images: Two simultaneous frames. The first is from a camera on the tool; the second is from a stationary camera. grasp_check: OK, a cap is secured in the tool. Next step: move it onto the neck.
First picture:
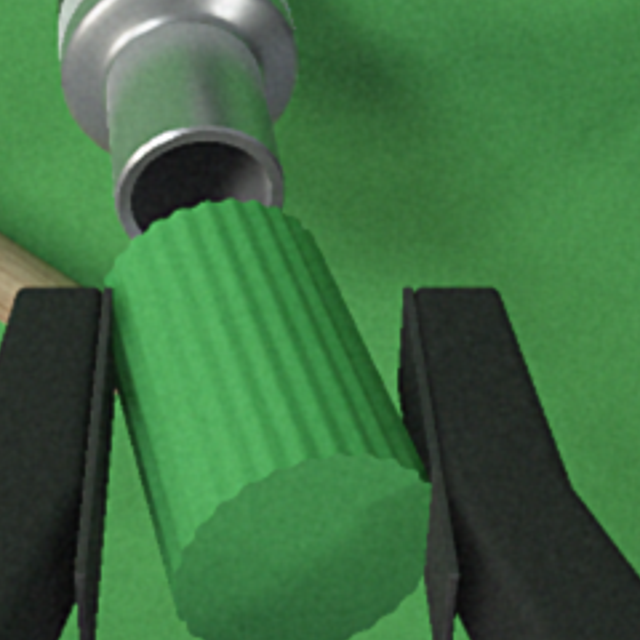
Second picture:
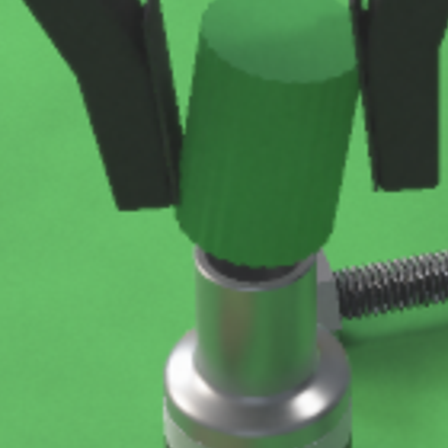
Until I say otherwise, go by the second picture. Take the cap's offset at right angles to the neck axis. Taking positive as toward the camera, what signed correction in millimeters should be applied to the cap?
-3.6 mm
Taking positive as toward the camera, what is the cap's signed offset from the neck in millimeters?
+3.6 mm
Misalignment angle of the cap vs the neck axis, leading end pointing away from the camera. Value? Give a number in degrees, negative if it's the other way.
1
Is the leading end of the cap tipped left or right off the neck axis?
left
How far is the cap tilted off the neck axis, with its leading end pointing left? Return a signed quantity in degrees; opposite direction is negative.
8
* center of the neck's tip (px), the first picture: (201, 198)
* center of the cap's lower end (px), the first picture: (212, 293)
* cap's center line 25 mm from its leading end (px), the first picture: (295, 519)
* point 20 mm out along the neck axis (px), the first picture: (225, 354)
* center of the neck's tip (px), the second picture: (255, 249)
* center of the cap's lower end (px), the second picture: (253, 213)
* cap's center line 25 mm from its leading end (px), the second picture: (280, 56)
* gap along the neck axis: 8.7 mm
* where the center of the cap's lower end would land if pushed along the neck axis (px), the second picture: (254, 267)
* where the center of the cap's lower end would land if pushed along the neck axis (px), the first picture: (202, 229)
